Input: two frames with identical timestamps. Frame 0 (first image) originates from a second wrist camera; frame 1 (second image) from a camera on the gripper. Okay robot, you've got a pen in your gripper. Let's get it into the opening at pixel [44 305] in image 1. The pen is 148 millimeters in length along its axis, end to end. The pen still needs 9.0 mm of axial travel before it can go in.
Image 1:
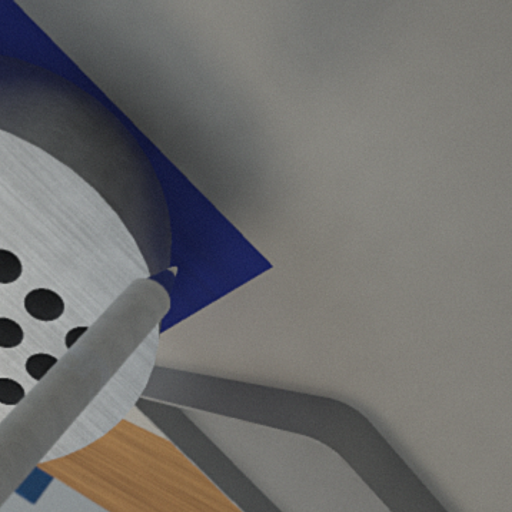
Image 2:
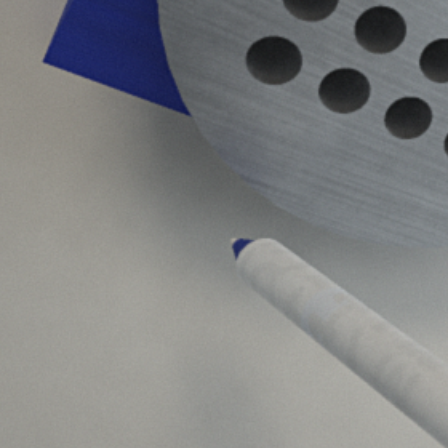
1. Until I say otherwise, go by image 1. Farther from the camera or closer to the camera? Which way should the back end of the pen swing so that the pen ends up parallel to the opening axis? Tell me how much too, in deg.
Closer, 5°
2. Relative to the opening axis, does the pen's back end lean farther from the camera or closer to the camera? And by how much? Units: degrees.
Farther, 5°
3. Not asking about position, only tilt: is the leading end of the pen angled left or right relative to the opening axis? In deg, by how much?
Right, 21°
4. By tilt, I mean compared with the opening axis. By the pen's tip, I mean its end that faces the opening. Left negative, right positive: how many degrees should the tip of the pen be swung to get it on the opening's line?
-21°
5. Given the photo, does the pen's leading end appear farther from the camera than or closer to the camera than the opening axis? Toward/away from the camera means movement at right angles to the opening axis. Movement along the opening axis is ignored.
Closer
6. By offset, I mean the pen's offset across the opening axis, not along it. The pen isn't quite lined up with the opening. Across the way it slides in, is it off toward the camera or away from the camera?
toward
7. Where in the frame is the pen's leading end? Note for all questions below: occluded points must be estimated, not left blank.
(175, 268)
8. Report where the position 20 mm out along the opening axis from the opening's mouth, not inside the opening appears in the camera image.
(28, 351)
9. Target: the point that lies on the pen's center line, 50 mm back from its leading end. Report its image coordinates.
(59, 397)
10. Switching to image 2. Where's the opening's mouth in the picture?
(344, 91)
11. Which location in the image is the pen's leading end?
(232, 240)
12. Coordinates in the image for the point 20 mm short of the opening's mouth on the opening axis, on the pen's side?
(362, 132)
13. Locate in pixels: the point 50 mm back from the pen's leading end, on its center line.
(356, 335)
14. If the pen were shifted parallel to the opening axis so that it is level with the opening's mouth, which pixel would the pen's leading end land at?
(229, 218)
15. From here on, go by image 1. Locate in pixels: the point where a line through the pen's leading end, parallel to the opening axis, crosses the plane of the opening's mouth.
(177, 247)
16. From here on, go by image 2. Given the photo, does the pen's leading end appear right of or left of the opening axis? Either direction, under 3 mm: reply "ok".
Left
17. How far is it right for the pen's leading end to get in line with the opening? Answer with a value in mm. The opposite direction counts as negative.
29.7
